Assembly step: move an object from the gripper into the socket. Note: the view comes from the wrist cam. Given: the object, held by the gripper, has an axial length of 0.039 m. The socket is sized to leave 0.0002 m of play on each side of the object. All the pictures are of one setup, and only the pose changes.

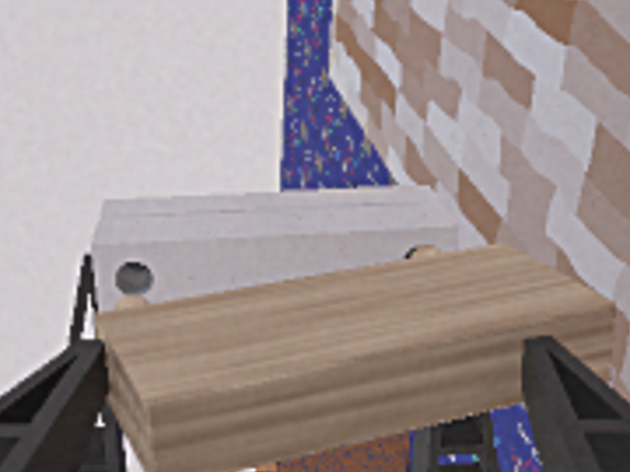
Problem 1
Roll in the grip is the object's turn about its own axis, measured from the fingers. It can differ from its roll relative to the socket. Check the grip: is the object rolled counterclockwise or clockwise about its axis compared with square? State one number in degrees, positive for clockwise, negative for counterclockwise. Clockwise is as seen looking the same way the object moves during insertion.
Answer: 0
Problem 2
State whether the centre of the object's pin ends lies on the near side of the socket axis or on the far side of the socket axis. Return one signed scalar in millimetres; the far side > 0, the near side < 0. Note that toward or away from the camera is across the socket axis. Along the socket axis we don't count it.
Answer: -2.9

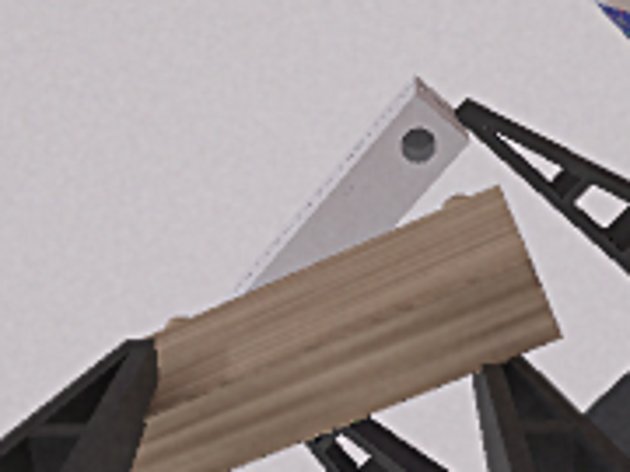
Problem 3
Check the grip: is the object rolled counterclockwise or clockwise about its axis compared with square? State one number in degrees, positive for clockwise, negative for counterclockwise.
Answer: -24
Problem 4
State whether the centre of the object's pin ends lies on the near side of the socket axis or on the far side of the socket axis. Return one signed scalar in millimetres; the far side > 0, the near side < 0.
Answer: -3.0
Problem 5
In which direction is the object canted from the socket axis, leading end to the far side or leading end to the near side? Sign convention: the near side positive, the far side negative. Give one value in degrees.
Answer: 3

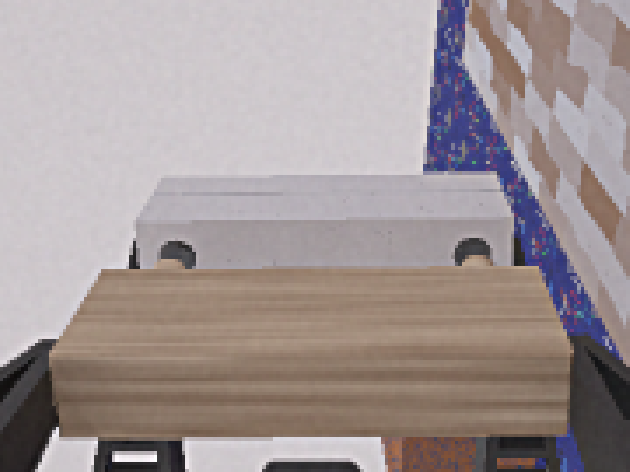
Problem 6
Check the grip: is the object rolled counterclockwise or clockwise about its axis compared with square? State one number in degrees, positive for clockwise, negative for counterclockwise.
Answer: 0
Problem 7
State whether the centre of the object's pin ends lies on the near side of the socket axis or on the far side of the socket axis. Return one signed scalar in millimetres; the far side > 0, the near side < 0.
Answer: 0.0
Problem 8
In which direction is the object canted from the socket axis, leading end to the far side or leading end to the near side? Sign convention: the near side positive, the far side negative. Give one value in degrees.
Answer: 0

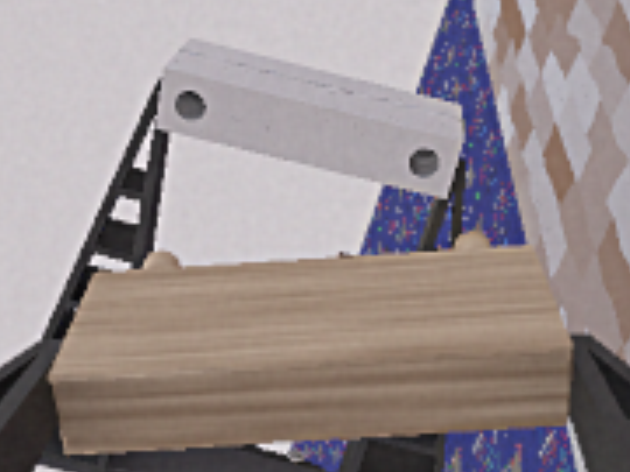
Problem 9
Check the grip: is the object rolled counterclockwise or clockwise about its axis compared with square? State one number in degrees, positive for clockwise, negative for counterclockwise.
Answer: -2
